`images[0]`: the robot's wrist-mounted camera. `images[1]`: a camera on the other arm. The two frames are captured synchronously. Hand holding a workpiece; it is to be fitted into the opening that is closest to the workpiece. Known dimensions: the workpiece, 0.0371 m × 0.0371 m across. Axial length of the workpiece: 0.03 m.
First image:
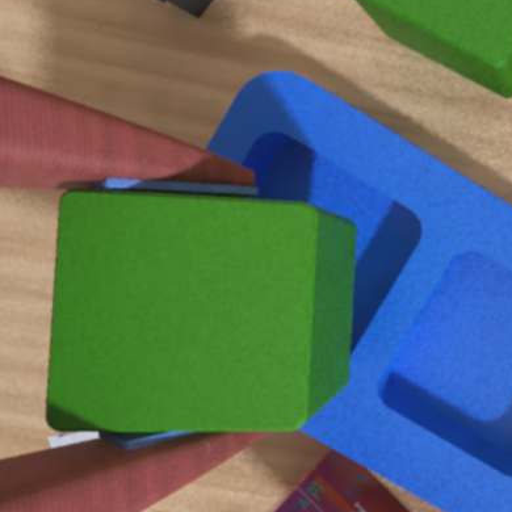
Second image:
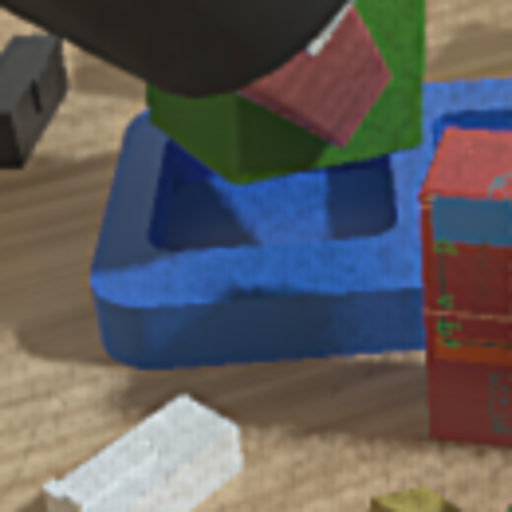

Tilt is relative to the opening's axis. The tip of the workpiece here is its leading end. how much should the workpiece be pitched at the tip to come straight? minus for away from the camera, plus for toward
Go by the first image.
+9°
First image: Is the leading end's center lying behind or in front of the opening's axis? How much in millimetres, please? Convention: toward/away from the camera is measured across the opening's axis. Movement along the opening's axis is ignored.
behind, 4 mm
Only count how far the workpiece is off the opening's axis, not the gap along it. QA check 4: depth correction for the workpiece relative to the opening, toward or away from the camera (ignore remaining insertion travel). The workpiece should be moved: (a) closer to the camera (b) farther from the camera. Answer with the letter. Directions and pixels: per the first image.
a
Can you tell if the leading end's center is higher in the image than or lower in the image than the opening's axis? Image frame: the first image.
lower
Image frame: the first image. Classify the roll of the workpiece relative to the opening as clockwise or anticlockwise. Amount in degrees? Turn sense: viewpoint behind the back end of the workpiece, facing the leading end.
anticlockwise, 29 degrees
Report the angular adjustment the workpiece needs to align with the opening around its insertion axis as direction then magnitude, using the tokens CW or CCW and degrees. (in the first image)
CW 29
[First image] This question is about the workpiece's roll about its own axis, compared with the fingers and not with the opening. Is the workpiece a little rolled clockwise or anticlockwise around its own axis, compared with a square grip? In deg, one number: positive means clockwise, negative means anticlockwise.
+7
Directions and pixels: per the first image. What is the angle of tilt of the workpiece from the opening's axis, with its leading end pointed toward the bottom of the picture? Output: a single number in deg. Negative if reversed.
+4
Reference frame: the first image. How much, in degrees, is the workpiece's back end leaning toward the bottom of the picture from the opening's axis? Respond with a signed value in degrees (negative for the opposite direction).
-4
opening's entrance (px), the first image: (302, 252)
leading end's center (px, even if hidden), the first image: (261, 301)
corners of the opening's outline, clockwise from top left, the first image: (266, 121), (431, 222), (337, 378), (172, 282)
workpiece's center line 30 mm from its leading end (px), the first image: (186, 312)
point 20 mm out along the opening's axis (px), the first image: (256, 259)
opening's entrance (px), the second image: (275, 179)
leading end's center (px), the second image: (283, 134)
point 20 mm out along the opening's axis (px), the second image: (264, 84)
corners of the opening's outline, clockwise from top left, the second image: (167, 130), (387, 116), (399, 235), (143, 253)
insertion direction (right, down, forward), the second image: [0.03, 0.87, 0.50]
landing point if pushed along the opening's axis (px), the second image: (290, 204)
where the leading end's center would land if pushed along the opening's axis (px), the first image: (293, 291)
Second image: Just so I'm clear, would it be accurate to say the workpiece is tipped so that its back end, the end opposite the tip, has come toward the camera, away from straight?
No
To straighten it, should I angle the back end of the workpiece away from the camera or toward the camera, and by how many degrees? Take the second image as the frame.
Toward the camera, 8 degrees
